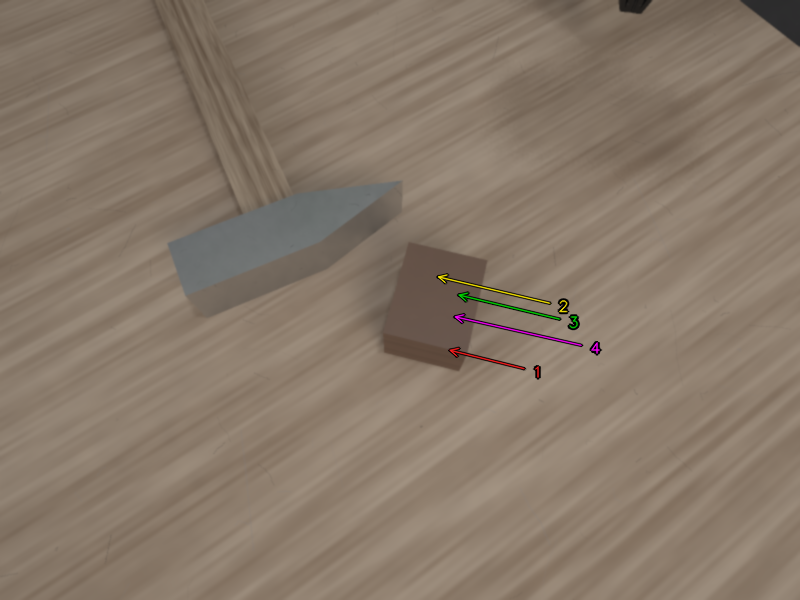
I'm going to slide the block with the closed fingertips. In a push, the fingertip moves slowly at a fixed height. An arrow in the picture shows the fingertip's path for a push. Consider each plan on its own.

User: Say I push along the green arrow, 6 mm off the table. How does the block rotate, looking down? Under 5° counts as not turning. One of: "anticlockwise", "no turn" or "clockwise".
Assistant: anticlockwise

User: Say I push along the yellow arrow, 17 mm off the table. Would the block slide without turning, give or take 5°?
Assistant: No.
